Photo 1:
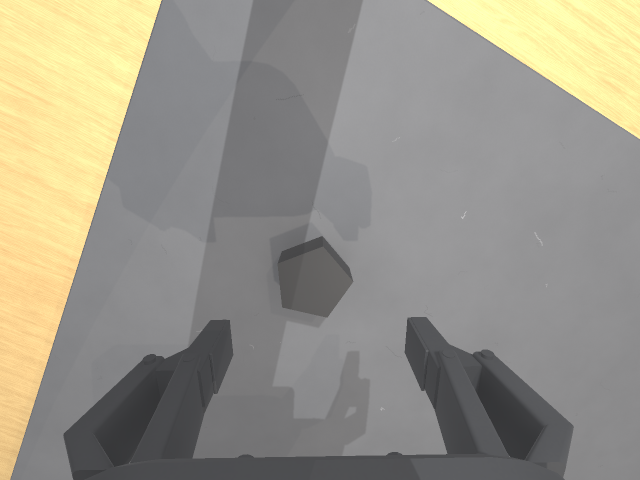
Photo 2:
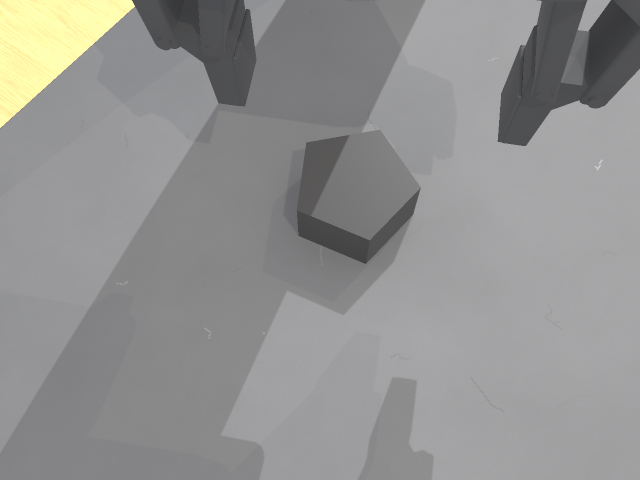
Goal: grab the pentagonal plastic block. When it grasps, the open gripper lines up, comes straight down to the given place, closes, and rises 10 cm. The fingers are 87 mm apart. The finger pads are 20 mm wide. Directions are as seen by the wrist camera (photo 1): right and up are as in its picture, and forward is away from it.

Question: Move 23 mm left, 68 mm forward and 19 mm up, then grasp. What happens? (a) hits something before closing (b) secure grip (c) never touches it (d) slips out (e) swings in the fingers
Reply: a

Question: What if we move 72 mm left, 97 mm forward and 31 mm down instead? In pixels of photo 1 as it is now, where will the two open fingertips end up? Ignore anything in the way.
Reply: (178, 336) and (284, 335)

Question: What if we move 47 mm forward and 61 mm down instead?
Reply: (252, 406) and (385, 404)
